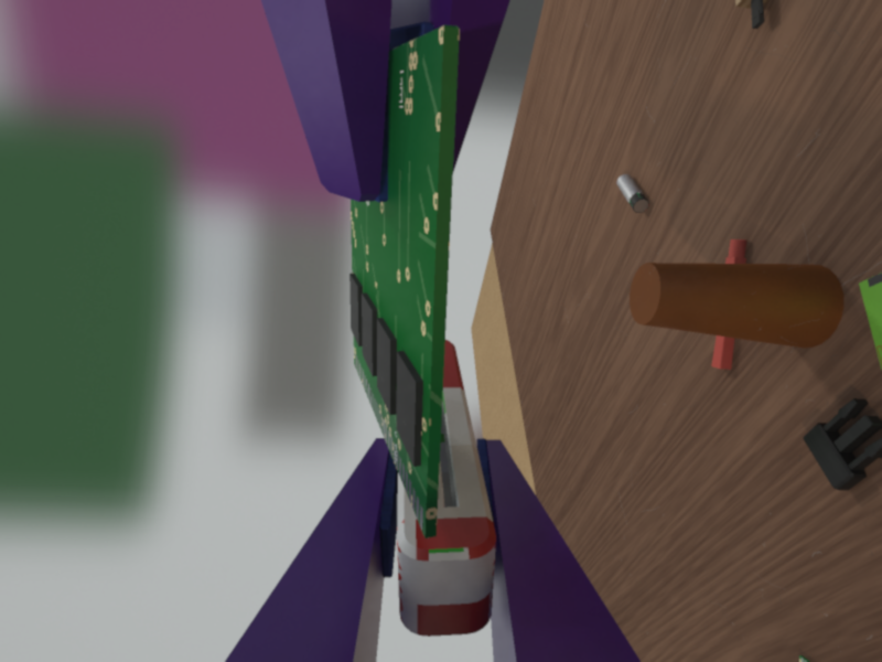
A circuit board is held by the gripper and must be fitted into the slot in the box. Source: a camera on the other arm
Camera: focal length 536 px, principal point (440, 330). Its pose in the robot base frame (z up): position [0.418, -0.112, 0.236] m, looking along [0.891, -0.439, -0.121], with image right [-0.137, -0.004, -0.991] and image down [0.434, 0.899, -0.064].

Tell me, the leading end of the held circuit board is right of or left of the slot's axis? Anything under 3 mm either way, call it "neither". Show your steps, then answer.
Leading end at (384, 429), slot at (439, 410)
Gap along the axis ≈ 3.1 mm
Pushed straight in, it lands at (385, 443)
Its miss has a component of 54.9 px left
Scale that way ≈ 5.08 px/mm
Offset = 54.9 / 5.08 = 10.8 mm
Final answer: Left
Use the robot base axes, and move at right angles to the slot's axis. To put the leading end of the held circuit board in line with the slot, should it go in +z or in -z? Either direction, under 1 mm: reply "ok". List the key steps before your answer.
Move right ≈ 10.8 mm, along [-0.10, -0.04, -0.99]
Move away from the camera ≈ 11.4 mm, along [0.66, -0.75, -0.03]
z: 10.8 × -0.99 + 11.4 × -0.03 = -11.0 mm
Final answer: -z
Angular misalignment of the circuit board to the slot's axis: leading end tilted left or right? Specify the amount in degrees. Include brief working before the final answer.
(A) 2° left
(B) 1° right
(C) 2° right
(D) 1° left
Leading end at (384, 429)
30 mm back along its center line: (384, 271)
If it were straight, that would be at (378, 271)
The difference has a component of 6.2 px right
At about 6.13 px/mm, that's 6.2 / 6.13 = 1.0 mm
Its tail end leans asin(1.0 / 30) = 2° that way, so its leading end points left
Final answer: A
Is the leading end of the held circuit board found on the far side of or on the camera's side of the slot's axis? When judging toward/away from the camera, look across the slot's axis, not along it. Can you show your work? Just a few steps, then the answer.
Leading end at (384, 429), slot at (439, 410)
Gap along the axis ≈ 3.1 mm
Pushed straight in, it lands at (385, 443)
Its miss has a component of 31.5 px towards the camera
Scale that way ≈ 2.76 px/mm
Offset = 31.5 / 2.76 = 11.4 mm
Final answer: Camera's side
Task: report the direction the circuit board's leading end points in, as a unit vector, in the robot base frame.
[0.73, 0.68, -0.06]
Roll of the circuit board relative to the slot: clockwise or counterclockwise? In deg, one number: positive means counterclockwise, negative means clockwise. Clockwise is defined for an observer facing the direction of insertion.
14
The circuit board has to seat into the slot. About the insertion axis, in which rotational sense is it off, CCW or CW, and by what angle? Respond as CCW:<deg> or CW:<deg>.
CCW:14
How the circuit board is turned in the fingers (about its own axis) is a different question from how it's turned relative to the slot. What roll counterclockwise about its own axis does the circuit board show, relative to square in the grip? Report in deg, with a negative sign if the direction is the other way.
-16
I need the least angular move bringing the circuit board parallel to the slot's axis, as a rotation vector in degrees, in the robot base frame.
[-1, 1, -1]
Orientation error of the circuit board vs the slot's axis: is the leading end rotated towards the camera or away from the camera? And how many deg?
Towards, 1°
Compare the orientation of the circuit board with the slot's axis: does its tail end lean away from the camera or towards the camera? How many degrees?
Away, 1°
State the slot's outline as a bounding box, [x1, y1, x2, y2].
[429, 352, 456, 503]
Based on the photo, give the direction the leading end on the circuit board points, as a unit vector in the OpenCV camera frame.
[-0.04, 0.93, 0.36]
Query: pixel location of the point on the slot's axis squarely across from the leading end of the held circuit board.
(439, 397)
